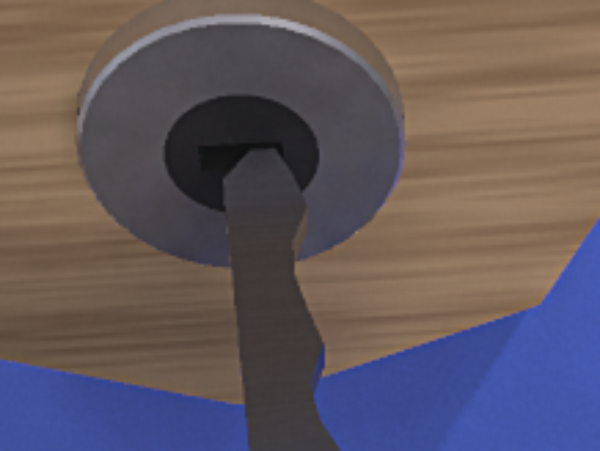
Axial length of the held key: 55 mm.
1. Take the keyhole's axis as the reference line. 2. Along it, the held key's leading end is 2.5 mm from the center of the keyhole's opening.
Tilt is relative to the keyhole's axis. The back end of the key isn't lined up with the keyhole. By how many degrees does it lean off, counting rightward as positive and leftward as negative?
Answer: +4°
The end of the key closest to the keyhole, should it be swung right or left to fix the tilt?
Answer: It should be swung right.
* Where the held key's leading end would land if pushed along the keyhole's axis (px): (262, 140)
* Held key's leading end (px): (262, 162)
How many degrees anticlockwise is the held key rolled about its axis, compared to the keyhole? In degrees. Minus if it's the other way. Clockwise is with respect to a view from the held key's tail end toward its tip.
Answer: -3
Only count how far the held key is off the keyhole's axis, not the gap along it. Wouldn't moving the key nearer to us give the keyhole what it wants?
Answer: No
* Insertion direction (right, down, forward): [-0.03, -0.87, 0.50]
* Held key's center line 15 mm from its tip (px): (279, 305)
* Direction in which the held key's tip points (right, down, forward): [-0.10, -0.86, 0.50]
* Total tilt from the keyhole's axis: 4 degrees
